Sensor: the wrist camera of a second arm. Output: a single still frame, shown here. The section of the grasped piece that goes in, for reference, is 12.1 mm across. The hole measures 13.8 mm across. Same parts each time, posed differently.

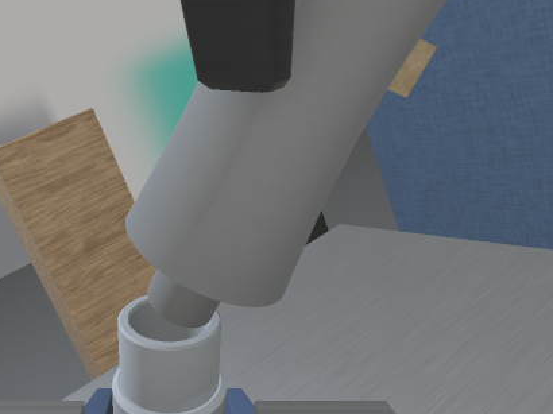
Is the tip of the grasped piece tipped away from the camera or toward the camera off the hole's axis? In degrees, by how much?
4 degrees away

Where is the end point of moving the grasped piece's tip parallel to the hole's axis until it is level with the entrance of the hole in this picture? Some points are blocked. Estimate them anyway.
[178, 316]

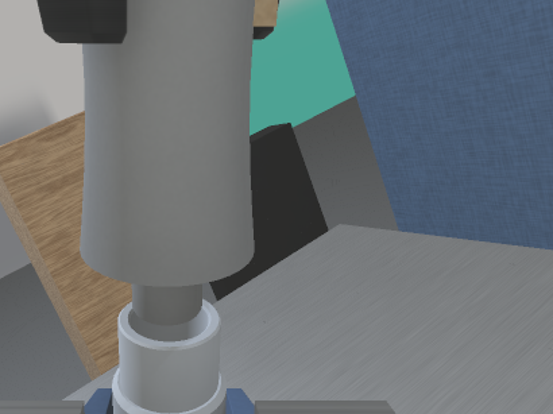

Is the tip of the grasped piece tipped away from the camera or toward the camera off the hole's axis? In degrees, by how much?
0 degrees

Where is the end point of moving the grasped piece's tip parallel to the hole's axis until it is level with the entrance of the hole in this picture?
[167, 317]
